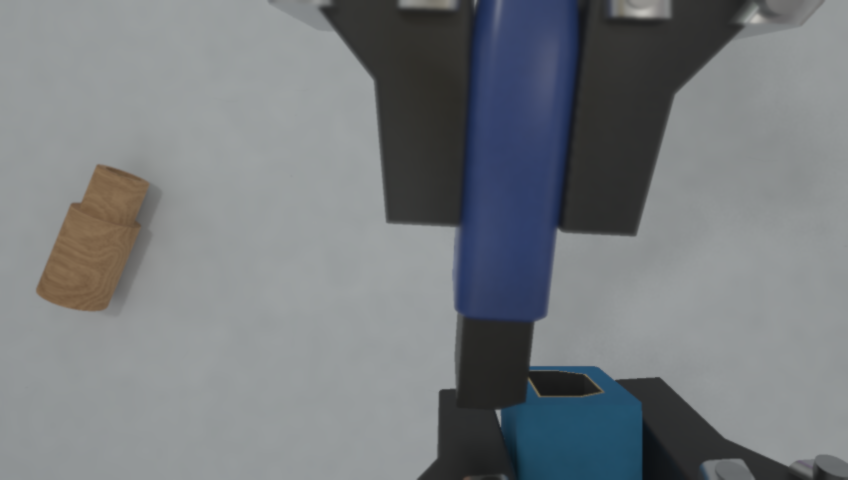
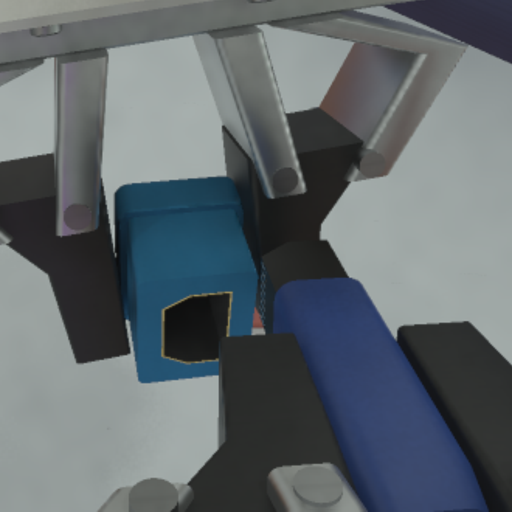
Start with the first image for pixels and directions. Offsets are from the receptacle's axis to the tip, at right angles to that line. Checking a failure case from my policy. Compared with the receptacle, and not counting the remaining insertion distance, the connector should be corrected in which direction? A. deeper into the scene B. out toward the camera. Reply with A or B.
A
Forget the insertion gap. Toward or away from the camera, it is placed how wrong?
Too much toward the camera
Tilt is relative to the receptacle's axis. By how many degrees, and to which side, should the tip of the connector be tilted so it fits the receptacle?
6° to the right
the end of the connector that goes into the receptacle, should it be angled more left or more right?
right
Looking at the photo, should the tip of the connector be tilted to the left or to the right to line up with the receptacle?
To the right.
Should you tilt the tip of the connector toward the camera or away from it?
toward
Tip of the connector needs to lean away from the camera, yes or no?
No
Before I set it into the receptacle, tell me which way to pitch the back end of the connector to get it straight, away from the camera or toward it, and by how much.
Away from the camera by 14°
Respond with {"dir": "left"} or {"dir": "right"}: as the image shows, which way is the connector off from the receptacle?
{"dir": "left"}
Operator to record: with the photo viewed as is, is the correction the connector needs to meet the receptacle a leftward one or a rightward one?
Rightward
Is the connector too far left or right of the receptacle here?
left
